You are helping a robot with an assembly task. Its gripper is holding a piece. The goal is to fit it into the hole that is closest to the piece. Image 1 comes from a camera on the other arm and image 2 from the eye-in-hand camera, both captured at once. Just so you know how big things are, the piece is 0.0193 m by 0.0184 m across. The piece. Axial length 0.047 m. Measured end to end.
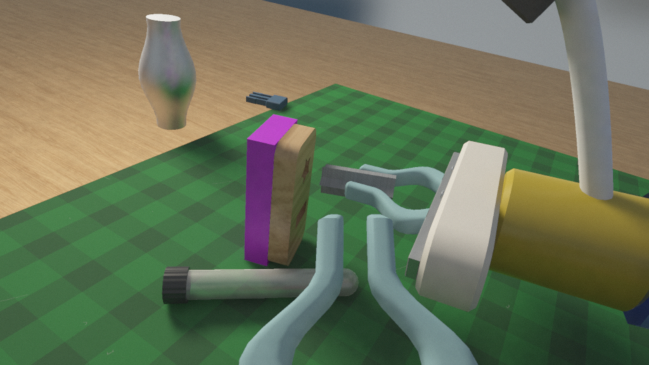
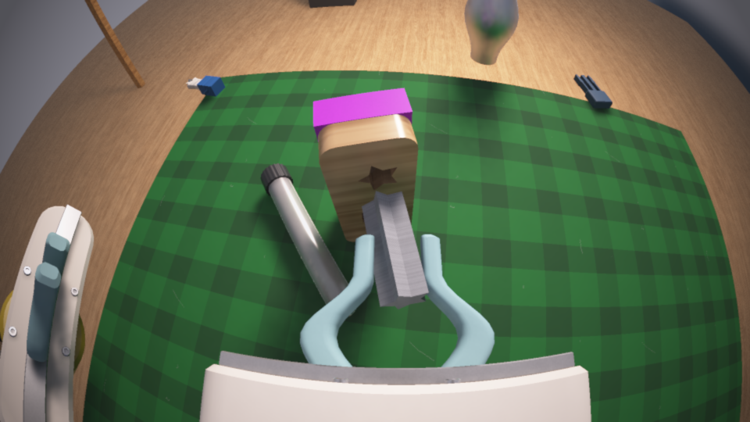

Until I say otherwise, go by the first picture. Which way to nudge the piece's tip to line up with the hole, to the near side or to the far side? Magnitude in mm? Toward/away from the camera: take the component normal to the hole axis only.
2 mm to the near side
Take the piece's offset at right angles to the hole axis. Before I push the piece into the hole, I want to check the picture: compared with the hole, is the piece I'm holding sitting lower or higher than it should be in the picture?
lower
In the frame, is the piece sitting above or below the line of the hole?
Below
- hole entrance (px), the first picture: (306,169)
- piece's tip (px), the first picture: (322,177)
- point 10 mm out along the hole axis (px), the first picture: (320,173)
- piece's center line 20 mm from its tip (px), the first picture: (352,182)
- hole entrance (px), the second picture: (379,177)
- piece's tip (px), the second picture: (383,202)
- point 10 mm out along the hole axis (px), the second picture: (382,195)
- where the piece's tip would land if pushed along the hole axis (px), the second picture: (380,181)
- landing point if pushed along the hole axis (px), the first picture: (305,173)
